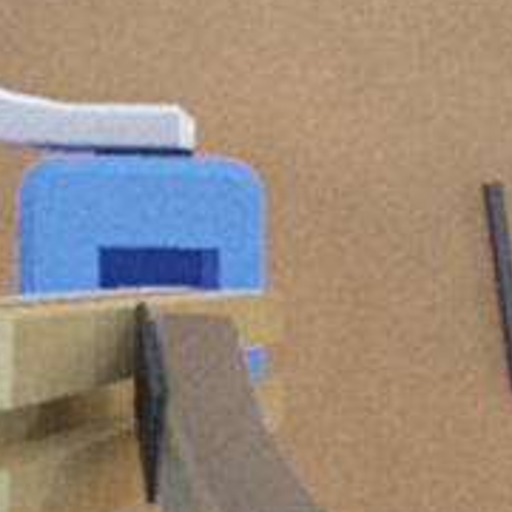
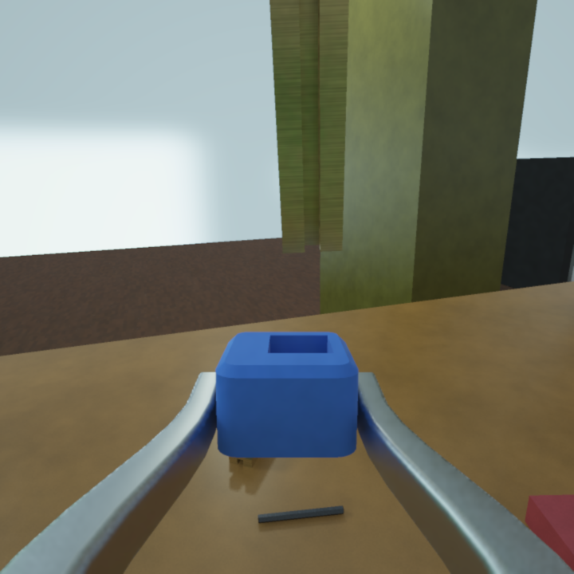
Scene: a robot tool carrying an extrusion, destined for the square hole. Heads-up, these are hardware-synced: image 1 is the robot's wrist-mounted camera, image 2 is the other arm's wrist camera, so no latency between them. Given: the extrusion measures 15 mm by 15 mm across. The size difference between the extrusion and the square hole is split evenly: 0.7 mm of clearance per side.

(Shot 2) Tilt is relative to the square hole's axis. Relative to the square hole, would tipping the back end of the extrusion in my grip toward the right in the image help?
Yes
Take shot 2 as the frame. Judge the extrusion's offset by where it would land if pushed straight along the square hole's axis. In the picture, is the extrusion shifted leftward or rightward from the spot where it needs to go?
It's shifted rightward.
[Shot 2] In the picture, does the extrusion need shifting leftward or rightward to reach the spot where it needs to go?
It needs shifting leftward.
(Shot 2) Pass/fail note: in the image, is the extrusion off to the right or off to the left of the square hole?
Off to the right
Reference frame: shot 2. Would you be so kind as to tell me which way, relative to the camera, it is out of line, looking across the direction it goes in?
Away from the camera
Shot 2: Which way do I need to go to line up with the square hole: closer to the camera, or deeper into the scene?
Closer to the camera.
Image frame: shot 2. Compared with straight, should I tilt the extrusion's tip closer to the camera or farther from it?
Closer to the camera.
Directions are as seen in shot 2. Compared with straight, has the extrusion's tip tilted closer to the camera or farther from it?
Farther from the camera.
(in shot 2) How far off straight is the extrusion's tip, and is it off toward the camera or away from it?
22°, away from the camera
